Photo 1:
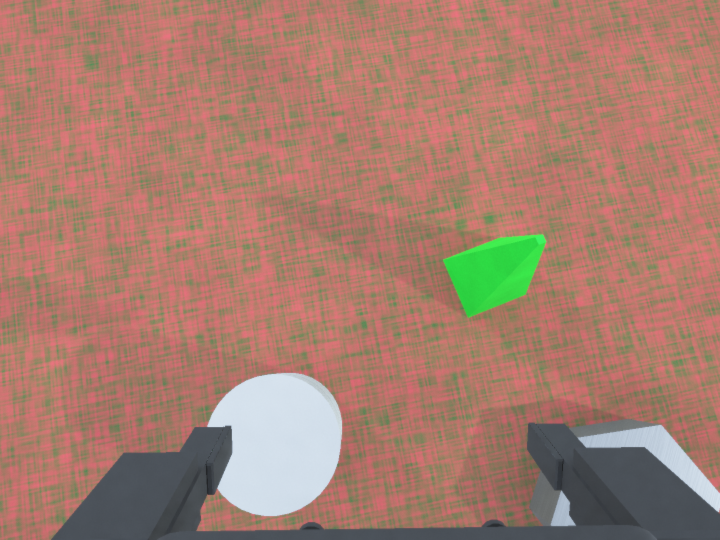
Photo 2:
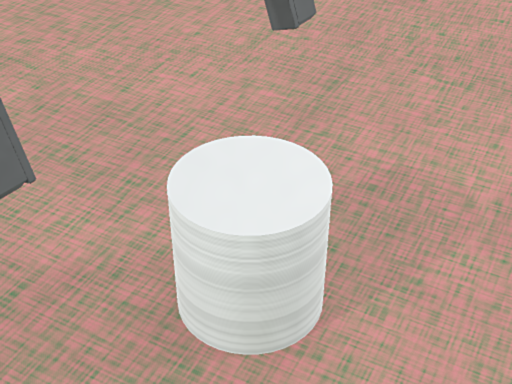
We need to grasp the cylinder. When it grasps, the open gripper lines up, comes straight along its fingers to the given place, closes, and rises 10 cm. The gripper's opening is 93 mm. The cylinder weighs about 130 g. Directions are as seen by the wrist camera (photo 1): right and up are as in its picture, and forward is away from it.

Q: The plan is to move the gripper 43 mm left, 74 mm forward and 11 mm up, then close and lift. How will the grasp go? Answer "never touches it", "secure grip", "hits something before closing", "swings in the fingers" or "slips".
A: slips

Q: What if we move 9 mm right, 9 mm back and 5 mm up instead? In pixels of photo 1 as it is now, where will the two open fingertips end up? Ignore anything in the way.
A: (256, 431) and (566, 428)

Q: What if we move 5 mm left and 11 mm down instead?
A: (217, 474) and (512, 471)
